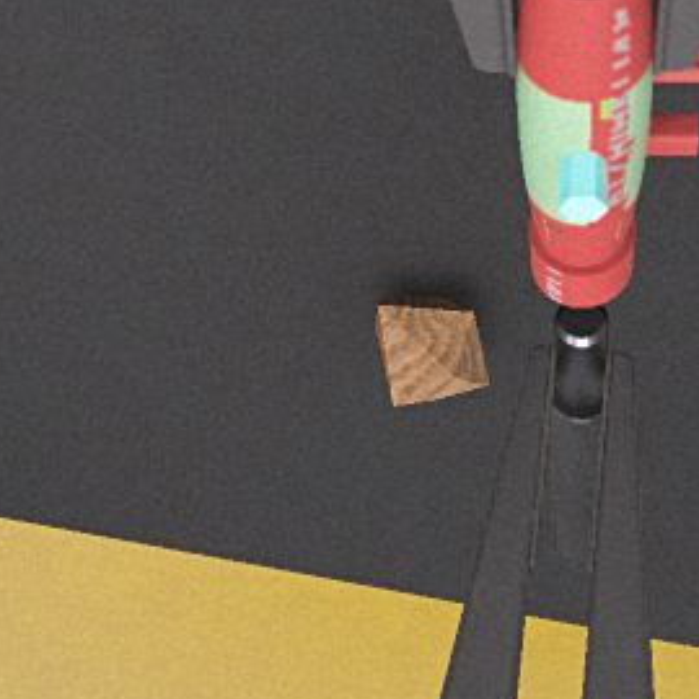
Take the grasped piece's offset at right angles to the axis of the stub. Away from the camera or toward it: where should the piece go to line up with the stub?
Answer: Away from it
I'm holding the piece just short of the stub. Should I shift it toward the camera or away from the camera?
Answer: I should shift it away from the camera.
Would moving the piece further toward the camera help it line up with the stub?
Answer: No
